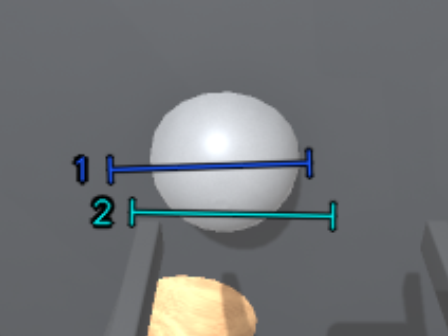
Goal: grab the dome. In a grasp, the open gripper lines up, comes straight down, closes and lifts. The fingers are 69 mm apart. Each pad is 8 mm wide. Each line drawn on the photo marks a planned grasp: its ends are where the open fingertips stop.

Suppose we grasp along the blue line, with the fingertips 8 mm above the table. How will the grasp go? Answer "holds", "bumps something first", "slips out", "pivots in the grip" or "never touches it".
holds
